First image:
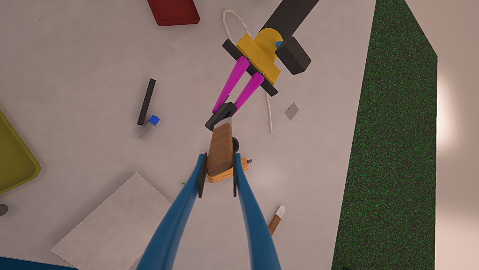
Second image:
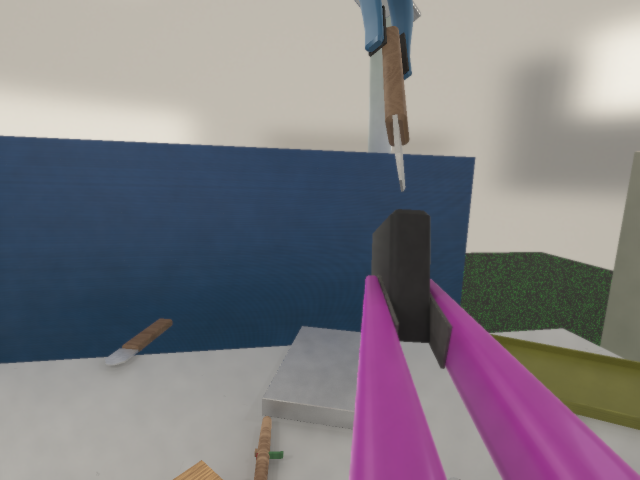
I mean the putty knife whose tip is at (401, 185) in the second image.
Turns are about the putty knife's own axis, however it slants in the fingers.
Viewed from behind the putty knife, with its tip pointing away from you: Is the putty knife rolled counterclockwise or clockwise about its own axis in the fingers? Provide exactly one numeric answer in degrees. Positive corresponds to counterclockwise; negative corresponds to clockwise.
28
